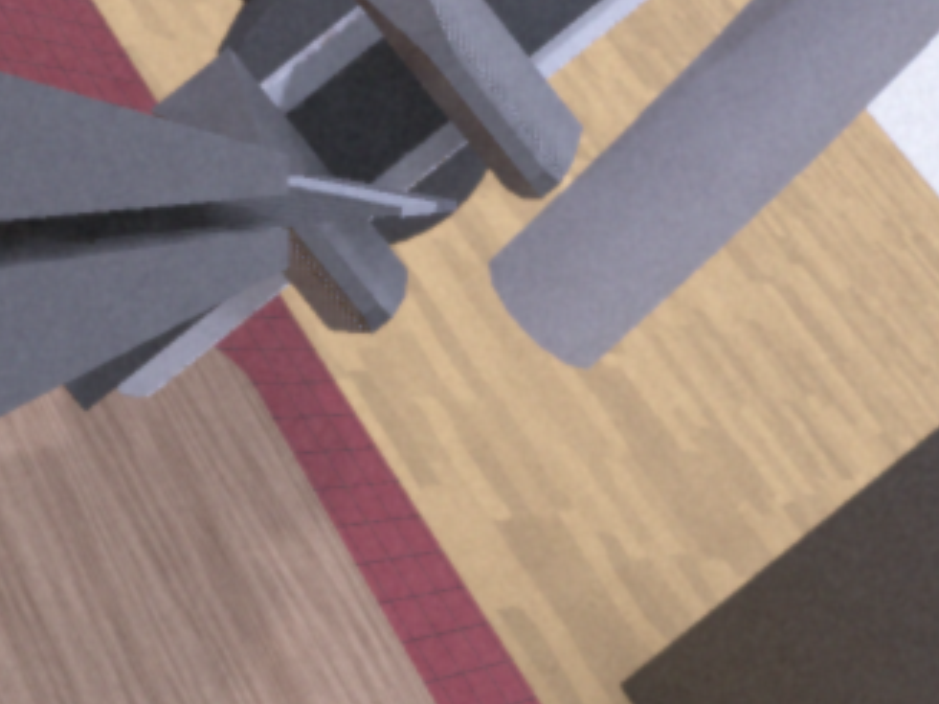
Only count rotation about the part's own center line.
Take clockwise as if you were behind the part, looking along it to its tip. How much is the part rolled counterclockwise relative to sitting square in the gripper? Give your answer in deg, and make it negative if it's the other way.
-9

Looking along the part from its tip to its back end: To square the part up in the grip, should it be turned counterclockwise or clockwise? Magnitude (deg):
clockwise, 9°

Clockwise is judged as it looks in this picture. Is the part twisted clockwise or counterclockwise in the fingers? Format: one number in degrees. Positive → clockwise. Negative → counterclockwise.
9
